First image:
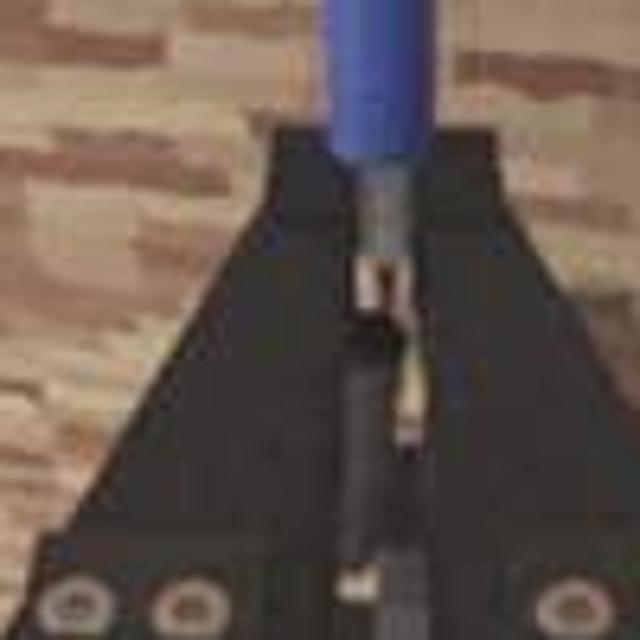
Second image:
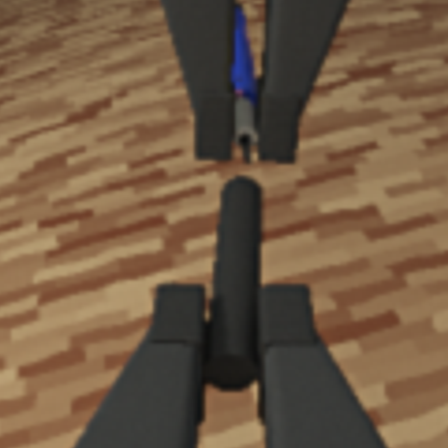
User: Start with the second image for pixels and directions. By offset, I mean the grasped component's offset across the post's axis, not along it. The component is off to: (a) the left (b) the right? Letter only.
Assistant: a

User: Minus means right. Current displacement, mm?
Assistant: 2 mm

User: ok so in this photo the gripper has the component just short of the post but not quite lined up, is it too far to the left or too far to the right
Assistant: too far to the left

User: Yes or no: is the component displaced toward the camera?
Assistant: No

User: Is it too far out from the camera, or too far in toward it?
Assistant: Too far out from the camera, 3 mm.

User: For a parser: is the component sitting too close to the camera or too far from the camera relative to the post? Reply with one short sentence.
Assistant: It is too far from the camera.

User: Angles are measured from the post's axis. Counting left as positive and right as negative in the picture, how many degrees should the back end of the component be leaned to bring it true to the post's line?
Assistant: -6°

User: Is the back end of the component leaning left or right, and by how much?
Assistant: Left, 6°

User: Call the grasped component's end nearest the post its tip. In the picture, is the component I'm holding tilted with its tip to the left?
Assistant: No
